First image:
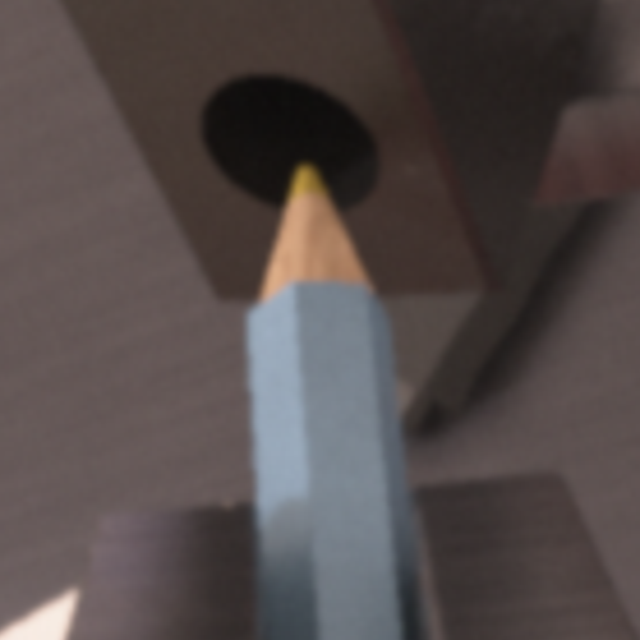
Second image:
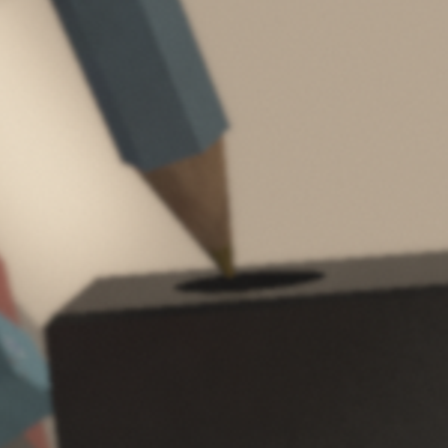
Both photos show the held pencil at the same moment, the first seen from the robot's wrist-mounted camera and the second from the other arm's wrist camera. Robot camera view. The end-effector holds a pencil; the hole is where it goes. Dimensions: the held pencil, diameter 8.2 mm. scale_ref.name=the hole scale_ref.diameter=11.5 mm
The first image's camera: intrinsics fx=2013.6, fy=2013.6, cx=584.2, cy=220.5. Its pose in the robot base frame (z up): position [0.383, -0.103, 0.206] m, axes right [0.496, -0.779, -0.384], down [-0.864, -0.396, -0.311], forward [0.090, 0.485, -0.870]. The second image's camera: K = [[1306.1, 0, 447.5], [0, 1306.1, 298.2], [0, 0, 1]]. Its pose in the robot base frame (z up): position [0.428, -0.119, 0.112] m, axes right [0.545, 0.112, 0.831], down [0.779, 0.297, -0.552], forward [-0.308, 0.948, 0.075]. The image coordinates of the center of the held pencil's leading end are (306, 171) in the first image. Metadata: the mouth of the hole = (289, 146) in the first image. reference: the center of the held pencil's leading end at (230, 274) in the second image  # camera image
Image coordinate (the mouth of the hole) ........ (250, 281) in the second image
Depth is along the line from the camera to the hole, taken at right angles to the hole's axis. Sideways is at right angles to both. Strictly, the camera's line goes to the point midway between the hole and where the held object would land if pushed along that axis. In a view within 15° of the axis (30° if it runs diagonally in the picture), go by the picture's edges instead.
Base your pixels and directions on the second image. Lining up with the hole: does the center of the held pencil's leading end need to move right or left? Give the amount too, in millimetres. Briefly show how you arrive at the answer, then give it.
Leading end at (230, 274), hole at (250, 281)
Gap along the axis ≈ 0.7 mm
Pushed straight in, it lands at (231, 284)
Its miss has a component of 19.6 px left
Scale that way ≈ 13.53 px/mm
Offset = 19.6 / 13.53 = 1.4 mm
Answer: right, 1.4 mm
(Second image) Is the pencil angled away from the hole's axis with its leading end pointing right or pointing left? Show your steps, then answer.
Leading end at (230, 274)
10 mm back along its center line: (179, 153)
If it were straight, that would be at (217, 139)
The difference has a component of 38.5 px left
At about 14.11 px/mm, that's 38.5 / 14.11 = 2.7 mm
Its tail end leans asin(2.7 / 10) = 16° that way, so its leading end points right
Answer: right
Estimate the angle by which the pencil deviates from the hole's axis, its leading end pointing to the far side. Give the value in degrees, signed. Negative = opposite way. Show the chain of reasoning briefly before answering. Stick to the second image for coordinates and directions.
If it were straight, the pencil would be seen about 83° from end-on
It's seen about 67° from end-on
Its tail end leans 83 - 67 = 16° to the near side, so its leading end points to the far side
Answer: 16
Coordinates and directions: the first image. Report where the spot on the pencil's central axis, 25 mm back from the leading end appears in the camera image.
(337, 539)
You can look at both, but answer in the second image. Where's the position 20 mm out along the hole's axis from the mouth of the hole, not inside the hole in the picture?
(226, 9)
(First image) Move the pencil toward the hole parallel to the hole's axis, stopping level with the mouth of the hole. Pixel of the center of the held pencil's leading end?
(310, 163)
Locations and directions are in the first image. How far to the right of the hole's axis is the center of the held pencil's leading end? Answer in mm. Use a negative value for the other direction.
1.5
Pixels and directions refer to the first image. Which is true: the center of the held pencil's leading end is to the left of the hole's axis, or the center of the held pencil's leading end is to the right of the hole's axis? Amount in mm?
right, 1.5 mm
